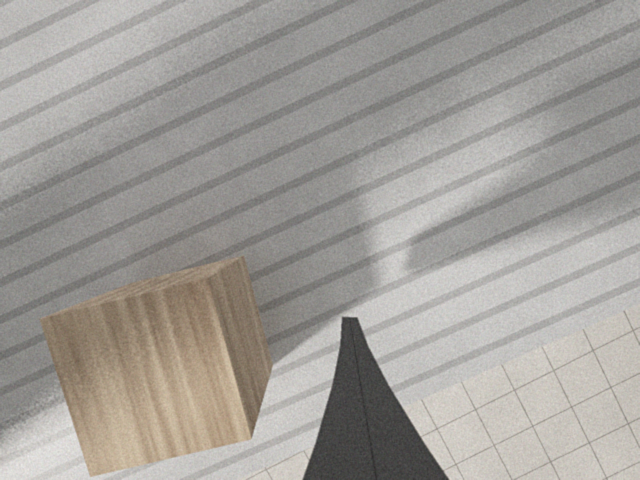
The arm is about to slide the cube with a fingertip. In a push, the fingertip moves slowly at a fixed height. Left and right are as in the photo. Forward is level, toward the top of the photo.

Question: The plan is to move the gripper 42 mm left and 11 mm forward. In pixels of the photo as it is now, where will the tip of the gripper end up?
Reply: (212, 295)

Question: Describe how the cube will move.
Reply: It slides, and turns counterclockwise by about 15° (seen from above).
